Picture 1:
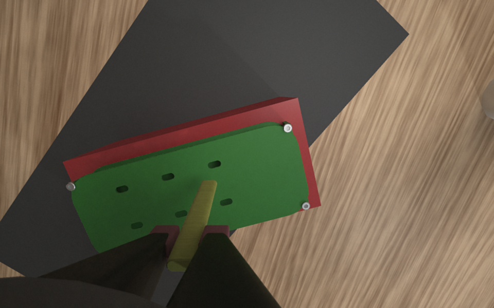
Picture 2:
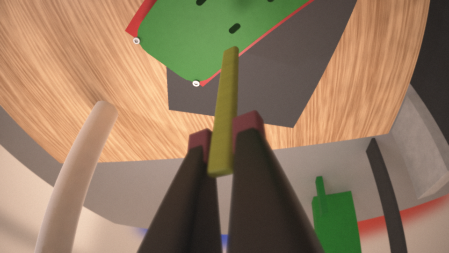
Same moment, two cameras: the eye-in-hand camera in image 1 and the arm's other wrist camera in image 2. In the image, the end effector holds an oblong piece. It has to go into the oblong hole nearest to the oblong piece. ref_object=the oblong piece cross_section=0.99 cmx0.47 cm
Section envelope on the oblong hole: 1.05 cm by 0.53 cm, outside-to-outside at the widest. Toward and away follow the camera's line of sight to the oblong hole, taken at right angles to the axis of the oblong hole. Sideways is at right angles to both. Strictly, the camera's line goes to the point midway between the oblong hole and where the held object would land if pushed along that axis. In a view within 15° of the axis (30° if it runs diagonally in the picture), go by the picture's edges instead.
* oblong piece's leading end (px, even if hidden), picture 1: [209, 183]
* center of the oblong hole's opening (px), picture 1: [214, 164]
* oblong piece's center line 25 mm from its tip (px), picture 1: [203, 199]
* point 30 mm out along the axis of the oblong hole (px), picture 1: [209, 176]
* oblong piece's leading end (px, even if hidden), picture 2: [231, 51]
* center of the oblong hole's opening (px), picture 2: [234, 28]
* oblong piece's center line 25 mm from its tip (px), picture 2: [229, 74]
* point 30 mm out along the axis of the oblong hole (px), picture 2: [233, 46]
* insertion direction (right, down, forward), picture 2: [0.06, -0.76, 0.65]
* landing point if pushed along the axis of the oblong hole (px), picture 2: [233, 27]
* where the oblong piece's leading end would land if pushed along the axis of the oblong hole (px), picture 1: [215, 166]

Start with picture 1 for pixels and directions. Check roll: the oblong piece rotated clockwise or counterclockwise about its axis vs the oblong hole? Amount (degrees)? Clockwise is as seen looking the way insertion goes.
15° clockwise

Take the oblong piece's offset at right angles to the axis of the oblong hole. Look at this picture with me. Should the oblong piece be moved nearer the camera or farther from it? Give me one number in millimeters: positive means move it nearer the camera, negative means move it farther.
+1.3 mm

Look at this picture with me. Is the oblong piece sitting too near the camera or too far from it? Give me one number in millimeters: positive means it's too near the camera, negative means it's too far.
-1.3 mm

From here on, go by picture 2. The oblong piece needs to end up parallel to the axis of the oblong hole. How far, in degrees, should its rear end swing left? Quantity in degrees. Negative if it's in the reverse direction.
0
